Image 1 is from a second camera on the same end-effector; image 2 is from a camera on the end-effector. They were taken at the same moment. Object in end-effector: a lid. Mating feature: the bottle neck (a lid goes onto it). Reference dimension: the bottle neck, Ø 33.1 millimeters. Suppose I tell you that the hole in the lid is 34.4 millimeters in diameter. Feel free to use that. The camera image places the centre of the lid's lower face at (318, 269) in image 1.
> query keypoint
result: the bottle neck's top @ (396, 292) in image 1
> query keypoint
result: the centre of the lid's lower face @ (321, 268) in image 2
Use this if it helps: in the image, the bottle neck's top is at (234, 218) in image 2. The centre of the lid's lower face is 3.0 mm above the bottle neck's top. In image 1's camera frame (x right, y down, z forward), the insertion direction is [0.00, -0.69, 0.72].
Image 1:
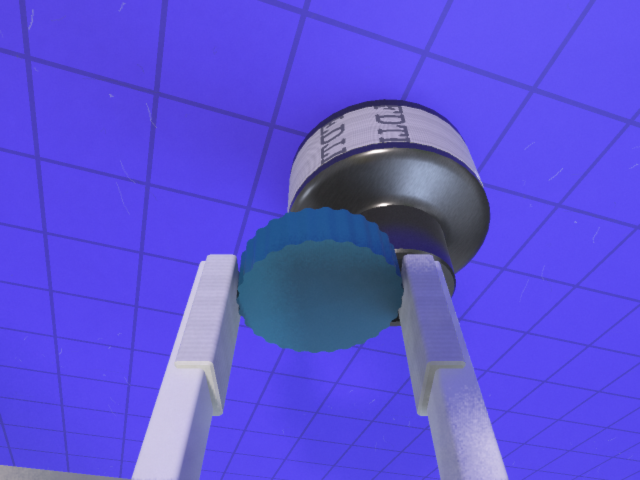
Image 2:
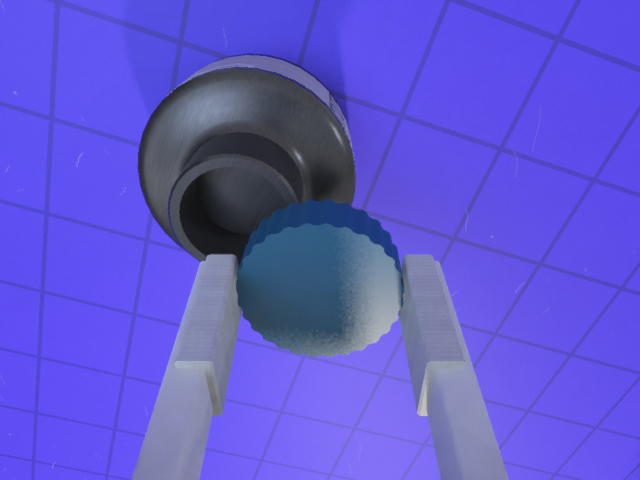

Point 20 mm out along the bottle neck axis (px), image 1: (405, 354)
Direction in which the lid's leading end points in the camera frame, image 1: [-0.05, -0.65, 0.75]
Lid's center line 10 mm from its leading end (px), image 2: (319, 293)
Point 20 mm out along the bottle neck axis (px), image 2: (219, 261)
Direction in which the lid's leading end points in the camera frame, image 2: [0.05, -0.53, 0.85]
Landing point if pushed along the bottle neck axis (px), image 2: (321, 262)
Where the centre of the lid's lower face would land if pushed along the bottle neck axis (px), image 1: (318, 260)
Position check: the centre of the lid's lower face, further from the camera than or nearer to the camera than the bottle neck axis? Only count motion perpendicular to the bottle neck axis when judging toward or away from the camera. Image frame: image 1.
Nearer
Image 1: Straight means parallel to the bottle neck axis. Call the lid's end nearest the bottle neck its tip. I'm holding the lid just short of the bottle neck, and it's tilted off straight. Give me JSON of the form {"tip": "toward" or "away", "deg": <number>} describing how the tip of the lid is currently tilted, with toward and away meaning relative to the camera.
{"tip": "away", "deg": 3}
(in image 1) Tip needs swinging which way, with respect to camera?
Toward the camera.
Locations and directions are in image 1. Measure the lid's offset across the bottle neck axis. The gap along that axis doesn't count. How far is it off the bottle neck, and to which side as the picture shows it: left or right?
20 mm to the left
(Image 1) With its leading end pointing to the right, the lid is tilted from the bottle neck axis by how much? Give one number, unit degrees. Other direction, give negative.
-3
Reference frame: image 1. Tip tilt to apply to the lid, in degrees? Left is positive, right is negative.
-3°
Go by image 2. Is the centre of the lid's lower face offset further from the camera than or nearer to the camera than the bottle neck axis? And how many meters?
Further, 0.009 m
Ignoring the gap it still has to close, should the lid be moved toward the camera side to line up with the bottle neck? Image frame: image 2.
Yes
